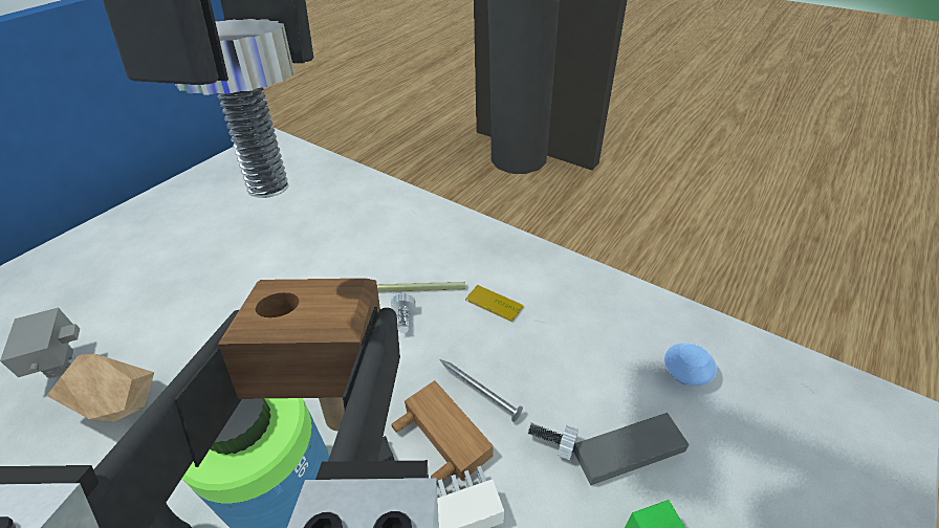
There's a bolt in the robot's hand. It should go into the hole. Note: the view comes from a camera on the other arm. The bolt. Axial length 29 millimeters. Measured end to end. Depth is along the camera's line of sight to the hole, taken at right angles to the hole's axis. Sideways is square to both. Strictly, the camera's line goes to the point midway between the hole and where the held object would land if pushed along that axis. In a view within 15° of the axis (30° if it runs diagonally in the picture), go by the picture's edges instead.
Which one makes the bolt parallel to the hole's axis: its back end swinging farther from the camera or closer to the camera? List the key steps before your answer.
If it were straight, the bolt would be seen about 68° from end-on
It's seen about 66° from end-on
Its back end leans 68 - 66 = 2° closer to the camera, so its tip points farther from the camera
So: farther
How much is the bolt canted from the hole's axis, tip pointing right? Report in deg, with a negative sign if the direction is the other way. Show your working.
Tip at [268, 189]
20 mm back along its center line: [239, 86]
If it were straight, that would be at [242, 84]
The difference has a component of 4.3 px left
At about 6.12 px/mm, that's 4.3 / 6.12 = 0.7 mm
Its back end leans asin(0.7 / 20) = 2° that way, so its tip points right
So: +2
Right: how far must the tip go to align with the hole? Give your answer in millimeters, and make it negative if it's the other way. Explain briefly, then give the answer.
Tip at [268, 189], hole at [277, 304]
Gap along the axis ≈ 24.4 mm
Pushed straight in, it lands at [293, 290]
Its miss has a component of 19.2 px right
Scale that way ≈ 4.88 px/mm
Offset = 19.2 / 4.88 = 3.9 mm
So: -3.9
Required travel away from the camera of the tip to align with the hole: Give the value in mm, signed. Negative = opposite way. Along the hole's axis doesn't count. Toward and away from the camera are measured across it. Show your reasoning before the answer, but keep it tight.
Tip at [268, 189], hole at [277, 304]
Gap along the axis ≈ 24.4 mm
Pushed straight in, it lands at [293, 290]
Its miss has a component of 9.9 px farther from the camera
Scale that way ≈ 2.5 px/mm
Offset = 9.9 / 2.5 = 4.0 mm
So: -4.0
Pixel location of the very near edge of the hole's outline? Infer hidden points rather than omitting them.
[280, 316]
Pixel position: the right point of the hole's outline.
[299, 299]
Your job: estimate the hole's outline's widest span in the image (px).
45 px
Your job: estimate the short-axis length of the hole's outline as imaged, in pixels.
23 px
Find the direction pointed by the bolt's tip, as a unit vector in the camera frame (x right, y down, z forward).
[0.03, 0.81, 0.58]
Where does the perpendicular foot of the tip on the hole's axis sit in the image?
[249, 200]
